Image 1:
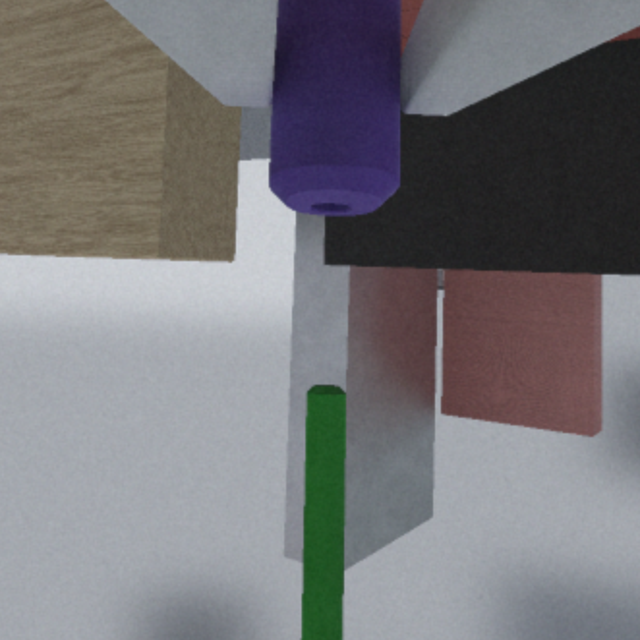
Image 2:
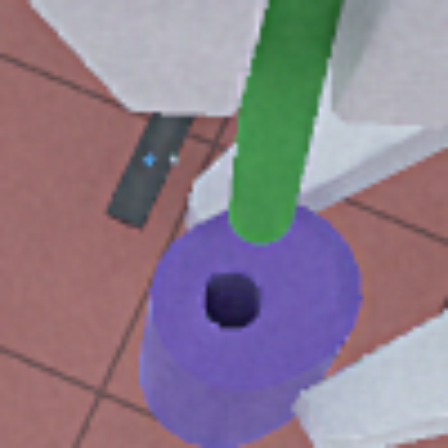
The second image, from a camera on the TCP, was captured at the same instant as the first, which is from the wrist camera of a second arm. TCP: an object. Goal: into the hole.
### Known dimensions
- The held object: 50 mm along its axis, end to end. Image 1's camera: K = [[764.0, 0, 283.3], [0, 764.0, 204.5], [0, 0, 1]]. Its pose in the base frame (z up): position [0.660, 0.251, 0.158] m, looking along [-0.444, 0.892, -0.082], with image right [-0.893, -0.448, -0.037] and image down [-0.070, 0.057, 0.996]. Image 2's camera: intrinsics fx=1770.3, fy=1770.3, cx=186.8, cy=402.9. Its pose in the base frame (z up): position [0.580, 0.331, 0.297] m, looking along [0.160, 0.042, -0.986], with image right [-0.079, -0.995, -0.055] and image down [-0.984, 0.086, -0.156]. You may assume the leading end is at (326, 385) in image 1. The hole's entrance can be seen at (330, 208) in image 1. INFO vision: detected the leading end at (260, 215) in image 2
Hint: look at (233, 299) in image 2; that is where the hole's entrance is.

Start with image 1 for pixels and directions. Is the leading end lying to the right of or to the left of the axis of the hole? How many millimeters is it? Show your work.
Leading end at (326, 385), hole at (330, 208)
Gap along the axis ≈ 21.5 mm
Pushed straight in, it lands at (330, 208)
Its miss has a component of 0.0 px left
Scale that way ≈ 8.05 px/mm
Offset = 0.0 / 8.05 = 0.0 mm
Answer: 0.0 mm

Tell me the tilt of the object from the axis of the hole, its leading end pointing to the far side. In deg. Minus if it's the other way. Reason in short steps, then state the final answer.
Leading end at (326, 385)
20 mm back along its center line: (323, 564)
If it were straight, that would be at (322, 568)
The difference has a component of 3.1 px to the far side
At about 2.09 px/mm, that's 3.1 / 2.09 = 1.5 mm
Its back end leans asin(1.5 / 20) = 4° that way, so its leading end points to the near side
Answer: -4

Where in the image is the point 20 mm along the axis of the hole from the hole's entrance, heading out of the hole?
(326, 372)

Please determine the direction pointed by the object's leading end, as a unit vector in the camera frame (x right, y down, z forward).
[0.03, -0.99, 0.15]

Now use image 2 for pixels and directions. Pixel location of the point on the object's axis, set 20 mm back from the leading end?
(276, 122)

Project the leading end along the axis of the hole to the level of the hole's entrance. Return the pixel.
(233, 299)
